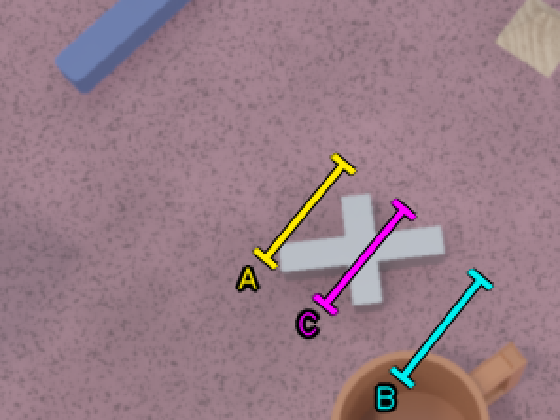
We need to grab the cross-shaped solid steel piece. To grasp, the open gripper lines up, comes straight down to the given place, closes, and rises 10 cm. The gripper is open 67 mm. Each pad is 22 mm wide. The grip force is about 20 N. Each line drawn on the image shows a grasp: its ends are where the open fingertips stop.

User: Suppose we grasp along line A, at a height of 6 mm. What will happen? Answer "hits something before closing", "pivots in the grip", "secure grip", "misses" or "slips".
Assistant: slips
